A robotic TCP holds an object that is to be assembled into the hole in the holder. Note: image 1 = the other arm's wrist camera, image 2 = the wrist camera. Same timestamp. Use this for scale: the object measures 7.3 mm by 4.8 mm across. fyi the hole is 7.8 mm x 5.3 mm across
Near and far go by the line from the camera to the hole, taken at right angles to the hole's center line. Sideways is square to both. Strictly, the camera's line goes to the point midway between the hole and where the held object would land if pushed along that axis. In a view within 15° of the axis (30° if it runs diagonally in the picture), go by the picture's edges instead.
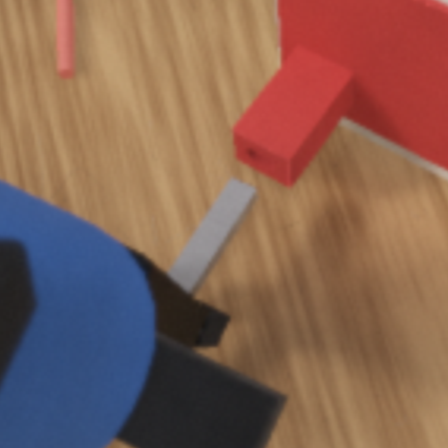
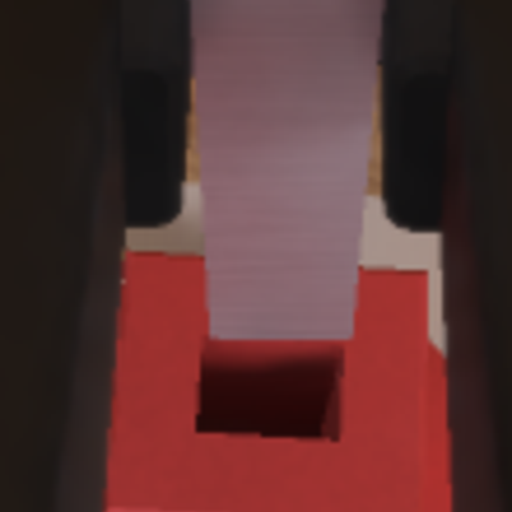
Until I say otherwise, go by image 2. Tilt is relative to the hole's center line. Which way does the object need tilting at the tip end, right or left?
Left
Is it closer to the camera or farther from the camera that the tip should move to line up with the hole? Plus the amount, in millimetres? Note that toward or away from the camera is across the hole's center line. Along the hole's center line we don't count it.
3 mm closer
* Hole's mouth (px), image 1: (261, 160)
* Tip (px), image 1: (245, 187)
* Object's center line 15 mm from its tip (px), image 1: (214, 234)
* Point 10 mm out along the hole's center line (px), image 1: (239, 189)
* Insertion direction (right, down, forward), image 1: [0.49, -0.74, 0.46]
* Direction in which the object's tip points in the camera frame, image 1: [0.44, -0.76, 0.47]
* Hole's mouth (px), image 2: (270, 387)
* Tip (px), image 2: (281, 295)
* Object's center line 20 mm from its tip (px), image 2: (284, 147)
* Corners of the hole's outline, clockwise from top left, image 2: (202, 334), (344, 344), (340, 441), (195, 432)
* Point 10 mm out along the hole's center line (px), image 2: (283, 328)
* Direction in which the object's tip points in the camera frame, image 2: [-0.02, 0.55, 0.83]
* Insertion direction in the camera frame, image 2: [-0.08, 0.55, 0.83]
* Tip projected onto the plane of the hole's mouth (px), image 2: (272, 341)
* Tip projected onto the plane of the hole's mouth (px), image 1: (261, 165)
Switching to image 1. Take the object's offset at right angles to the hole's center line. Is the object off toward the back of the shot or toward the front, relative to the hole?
Toward the back
